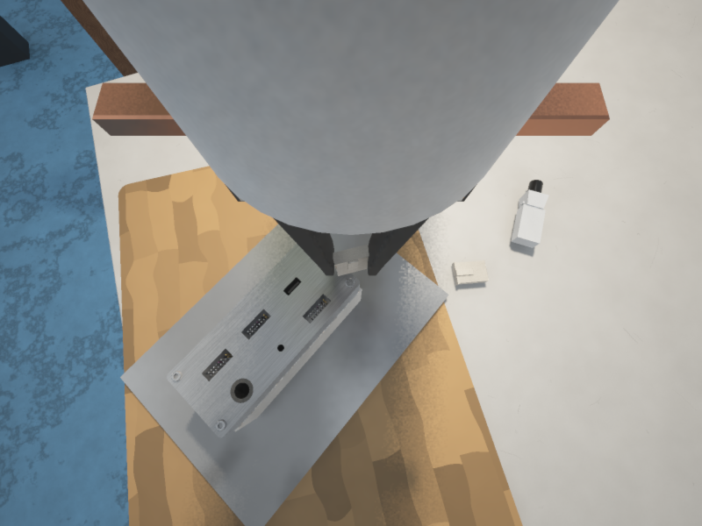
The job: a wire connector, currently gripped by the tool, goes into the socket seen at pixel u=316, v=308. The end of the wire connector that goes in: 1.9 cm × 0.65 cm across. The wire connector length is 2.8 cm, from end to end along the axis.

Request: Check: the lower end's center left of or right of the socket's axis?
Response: right
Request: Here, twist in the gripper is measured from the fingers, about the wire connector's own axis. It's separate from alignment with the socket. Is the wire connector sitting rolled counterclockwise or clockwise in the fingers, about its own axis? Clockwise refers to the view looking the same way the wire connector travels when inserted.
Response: counterclockwise
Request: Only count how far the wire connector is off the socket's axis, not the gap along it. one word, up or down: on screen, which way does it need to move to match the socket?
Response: down
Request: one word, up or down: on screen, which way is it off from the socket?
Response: up
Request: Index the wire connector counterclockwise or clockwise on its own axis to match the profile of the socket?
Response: counterclockwise
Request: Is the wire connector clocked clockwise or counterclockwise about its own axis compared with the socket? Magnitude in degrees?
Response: clockwise, 34°
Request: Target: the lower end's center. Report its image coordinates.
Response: (351, 267)
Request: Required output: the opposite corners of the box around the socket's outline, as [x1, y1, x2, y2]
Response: [302, 293, 331, 323]
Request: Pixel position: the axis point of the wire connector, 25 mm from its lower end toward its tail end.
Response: (351, 256)
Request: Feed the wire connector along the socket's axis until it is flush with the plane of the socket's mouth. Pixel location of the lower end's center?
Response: (351, 271)
